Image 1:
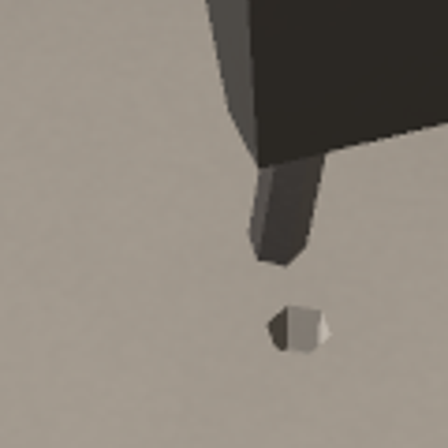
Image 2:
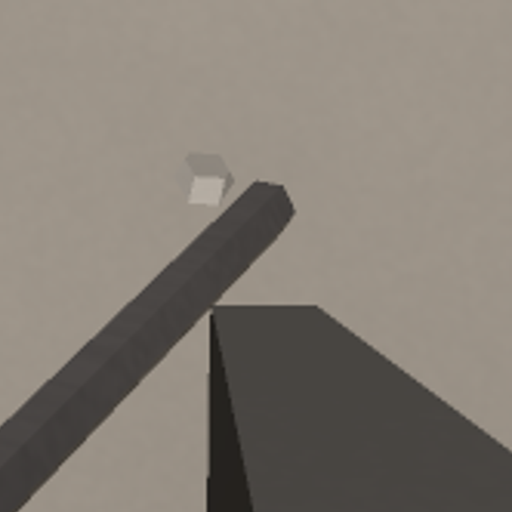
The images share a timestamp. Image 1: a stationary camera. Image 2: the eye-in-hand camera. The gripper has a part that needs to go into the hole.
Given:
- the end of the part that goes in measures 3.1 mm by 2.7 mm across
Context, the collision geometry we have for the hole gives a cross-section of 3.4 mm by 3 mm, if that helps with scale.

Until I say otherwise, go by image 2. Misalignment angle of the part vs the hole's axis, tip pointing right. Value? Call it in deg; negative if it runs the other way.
17
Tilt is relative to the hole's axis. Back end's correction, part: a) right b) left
a
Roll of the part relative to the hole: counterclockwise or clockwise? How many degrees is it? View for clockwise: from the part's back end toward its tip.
0°
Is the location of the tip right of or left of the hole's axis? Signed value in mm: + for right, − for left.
3.8
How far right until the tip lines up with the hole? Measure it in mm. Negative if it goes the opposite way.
-3.8
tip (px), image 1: (277, 241)
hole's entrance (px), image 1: (298, 329)
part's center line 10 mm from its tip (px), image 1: (292, 163)
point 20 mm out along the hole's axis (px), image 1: (300, 72)
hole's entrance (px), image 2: (204, 178)
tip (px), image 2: (270, 205)
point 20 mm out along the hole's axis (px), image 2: (164, 352)
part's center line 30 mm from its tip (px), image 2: (13, 463)
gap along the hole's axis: 2.7 mm
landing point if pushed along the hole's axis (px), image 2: (273, 185)
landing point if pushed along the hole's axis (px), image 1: (277, 274)
